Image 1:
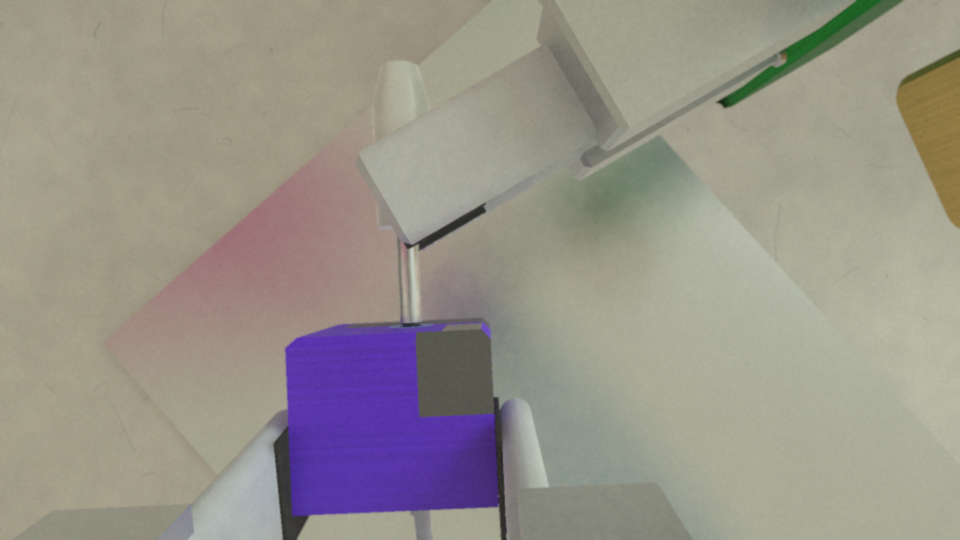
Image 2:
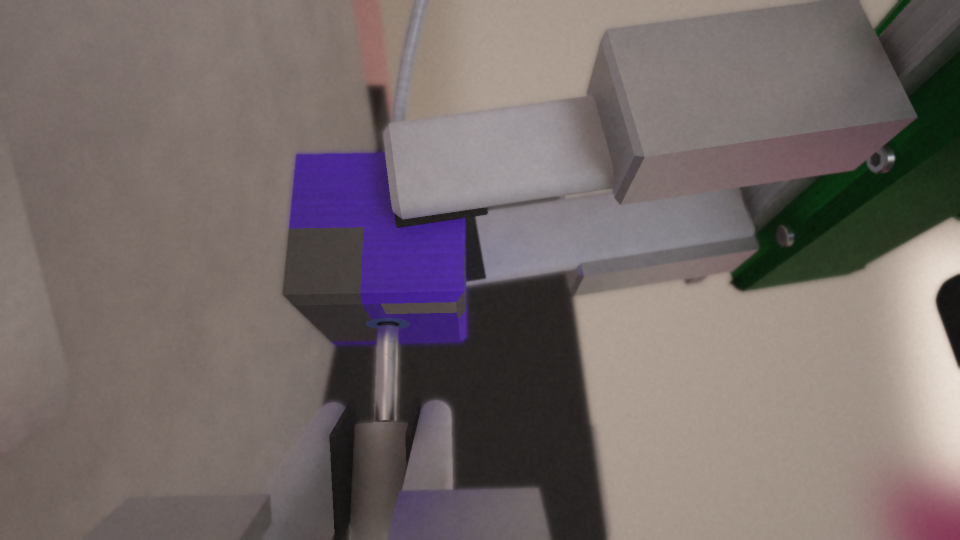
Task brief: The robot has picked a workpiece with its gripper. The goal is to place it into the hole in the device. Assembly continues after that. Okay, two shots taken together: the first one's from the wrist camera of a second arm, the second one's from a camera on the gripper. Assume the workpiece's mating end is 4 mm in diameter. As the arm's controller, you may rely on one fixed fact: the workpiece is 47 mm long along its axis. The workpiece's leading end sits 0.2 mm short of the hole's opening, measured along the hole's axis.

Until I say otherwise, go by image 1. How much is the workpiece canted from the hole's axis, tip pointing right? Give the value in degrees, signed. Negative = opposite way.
0
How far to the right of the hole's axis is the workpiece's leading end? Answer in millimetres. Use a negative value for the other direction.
0.0
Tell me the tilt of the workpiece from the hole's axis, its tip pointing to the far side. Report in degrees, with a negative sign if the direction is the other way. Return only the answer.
0
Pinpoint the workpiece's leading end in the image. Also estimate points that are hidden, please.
(411, 325)
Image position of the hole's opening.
(411, 326)
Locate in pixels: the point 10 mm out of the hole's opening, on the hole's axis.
(408, 271)
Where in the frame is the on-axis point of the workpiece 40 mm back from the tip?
(401, 106)
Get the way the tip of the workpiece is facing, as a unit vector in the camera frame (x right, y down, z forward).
[0.05, 1.00, -0.01]
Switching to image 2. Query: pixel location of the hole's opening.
(388, 323)
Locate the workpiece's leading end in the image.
(387, 324)
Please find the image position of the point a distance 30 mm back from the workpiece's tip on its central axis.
(382, 498)
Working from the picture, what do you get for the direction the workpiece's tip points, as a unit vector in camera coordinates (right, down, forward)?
[-0.03, -0.94, 0.34]
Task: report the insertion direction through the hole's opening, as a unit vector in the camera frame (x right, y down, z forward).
[-0.02, -0.94, 0.34]
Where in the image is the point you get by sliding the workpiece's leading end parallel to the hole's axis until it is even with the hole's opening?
(388, 323)
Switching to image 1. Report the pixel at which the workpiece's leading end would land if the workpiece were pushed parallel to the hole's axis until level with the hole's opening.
(411, 326)
